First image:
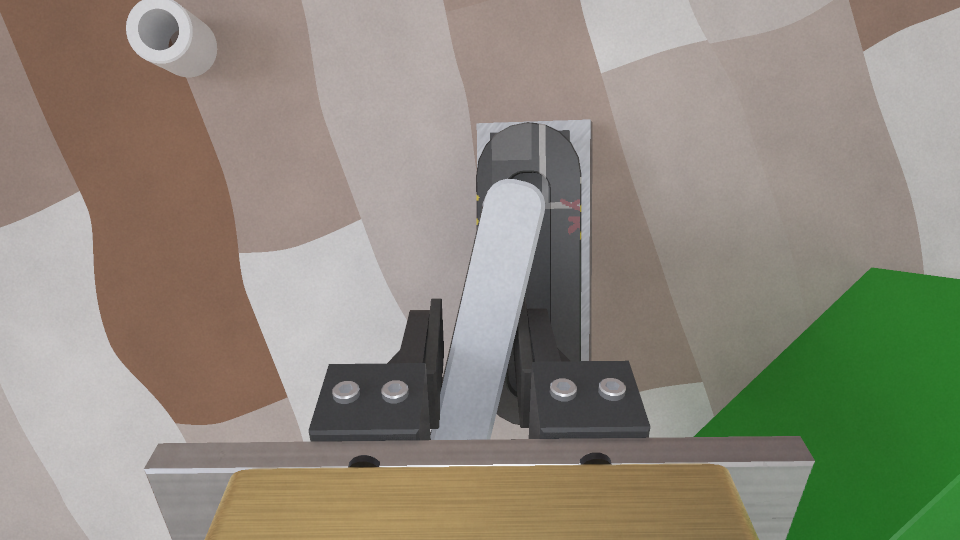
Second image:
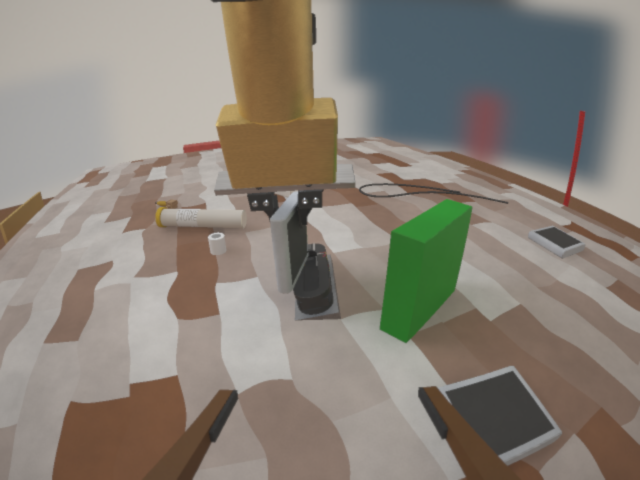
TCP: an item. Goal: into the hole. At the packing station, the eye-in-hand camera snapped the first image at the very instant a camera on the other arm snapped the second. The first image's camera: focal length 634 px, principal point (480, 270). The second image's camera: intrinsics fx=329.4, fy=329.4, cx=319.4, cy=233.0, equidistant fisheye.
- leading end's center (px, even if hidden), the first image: (480, 302)
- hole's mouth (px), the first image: (527, 287)
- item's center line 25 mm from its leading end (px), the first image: (480, 316)
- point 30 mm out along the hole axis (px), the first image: (517, 302)
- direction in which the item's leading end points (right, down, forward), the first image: [0.00, -0.09, 1.00]
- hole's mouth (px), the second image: (310, 268)
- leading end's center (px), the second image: (294, 272)
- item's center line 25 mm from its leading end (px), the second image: (292, 246)
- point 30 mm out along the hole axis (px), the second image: (302, 238)
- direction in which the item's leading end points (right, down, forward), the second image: [0.04, 0.90, 0.43]
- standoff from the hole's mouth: 2.2 mm
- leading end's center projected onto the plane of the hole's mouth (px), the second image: (295, 274)
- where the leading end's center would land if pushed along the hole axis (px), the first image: (481, 301)
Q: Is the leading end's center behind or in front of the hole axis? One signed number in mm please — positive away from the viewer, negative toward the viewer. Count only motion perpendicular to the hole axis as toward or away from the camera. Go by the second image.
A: -2.3
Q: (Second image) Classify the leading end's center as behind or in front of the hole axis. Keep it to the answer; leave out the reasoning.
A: in front
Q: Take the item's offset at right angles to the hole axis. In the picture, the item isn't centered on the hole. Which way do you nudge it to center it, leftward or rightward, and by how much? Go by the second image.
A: Rightward, 14.3 mm
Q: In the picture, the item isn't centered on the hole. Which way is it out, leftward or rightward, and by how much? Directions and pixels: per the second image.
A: Leftward, 14.3 mm
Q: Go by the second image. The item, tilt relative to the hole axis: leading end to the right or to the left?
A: left
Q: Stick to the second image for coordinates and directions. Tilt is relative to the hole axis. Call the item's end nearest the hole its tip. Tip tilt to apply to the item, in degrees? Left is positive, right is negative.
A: -10°
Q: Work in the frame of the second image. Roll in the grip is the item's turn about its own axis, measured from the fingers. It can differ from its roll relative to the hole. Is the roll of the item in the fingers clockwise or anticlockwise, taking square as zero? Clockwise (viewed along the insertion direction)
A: clockwise
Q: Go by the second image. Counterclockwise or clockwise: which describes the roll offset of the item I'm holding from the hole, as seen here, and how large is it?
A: Clockwise, 14°.
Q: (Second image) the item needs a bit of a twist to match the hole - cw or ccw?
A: ccw
